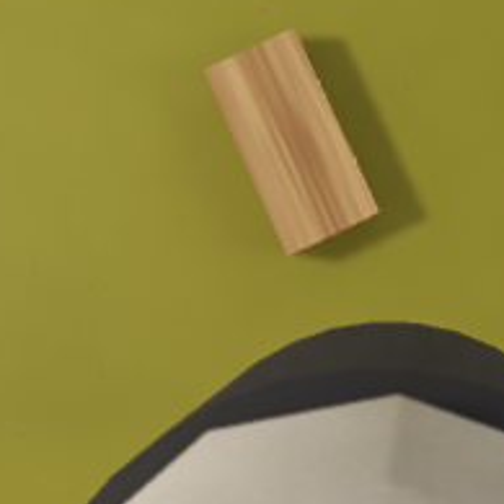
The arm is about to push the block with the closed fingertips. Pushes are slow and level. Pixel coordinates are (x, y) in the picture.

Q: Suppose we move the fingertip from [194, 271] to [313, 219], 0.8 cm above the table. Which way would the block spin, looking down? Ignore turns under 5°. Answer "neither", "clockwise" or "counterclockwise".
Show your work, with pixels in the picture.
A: In the picture, it goes mostly right.
The center of mass is at [293, 142].
The push's line passes below the center of mass.
Pushing right, below the center of mass, turns it counterclockwise.
Answer: counterclockwise
